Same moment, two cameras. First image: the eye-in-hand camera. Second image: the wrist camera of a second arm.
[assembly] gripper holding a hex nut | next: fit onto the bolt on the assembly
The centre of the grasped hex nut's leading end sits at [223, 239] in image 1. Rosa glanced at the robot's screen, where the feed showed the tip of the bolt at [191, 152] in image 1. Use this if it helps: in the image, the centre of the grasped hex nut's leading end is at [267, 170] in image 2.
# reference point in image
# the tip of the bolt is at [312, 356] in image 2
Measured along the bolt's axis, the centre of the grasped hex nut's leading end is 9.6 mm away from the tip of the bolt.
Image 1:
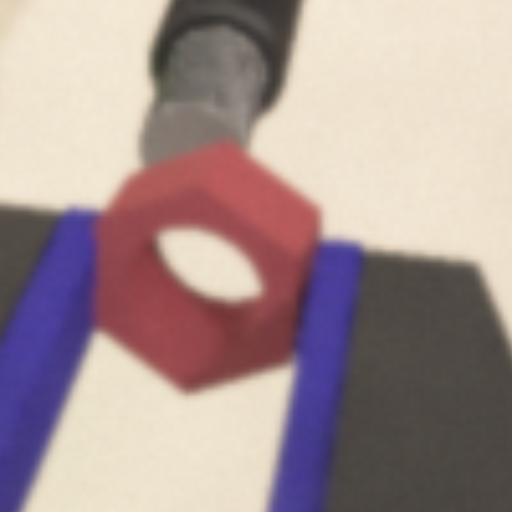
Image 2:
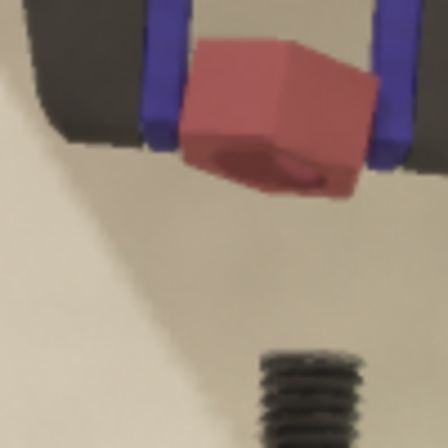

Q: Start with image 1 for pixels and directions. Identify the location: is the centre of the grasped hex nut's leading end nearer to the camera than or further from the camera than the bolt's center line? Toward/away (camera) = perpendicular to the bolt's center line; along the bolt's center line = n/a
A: nearer
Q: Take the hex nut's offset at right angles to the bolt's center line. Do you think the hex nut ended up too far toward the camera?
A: Yes
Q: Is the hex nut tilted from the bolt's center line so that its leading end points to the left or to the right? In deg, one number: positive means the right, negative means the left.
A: 8
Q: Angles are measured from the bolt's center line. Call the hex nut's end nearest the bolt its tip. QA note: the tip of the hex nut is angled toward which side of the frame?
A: Right
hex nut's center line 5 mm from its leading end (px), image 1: [193, 292]
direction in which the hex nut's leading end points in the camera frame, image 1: [0.22, -0.31, 0.92]
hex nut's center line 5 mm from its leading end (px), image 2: [285, 76]
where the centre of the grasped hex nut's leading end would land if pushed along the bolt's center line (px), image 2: [259, 351]
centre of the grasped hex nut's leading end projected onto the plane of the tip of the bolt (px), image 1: [245, 149]
